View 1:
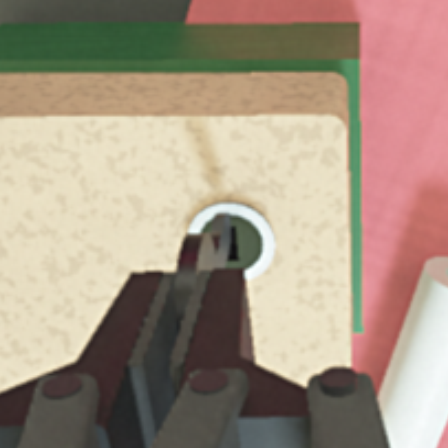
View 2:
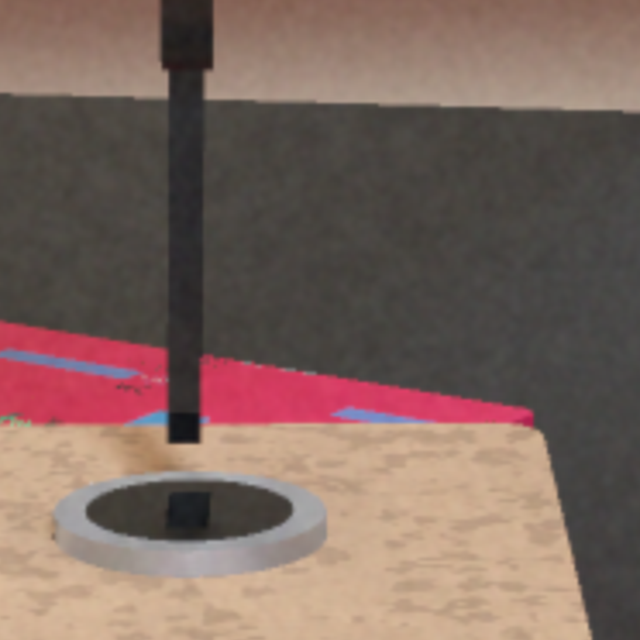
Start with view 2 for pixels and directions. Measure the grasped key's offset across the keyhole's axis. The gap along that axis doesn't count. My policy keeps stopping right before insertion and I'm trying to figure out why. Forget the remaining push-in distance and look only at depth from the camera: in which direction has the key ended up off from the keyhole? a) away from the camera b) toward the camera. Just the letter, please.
a

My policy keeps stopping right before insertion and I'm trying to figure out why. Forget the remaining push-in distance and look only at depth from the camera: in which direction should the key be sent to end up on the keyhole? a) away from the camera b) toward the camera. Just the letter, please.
b

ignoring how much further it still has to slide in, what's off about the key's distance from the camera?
it's too far
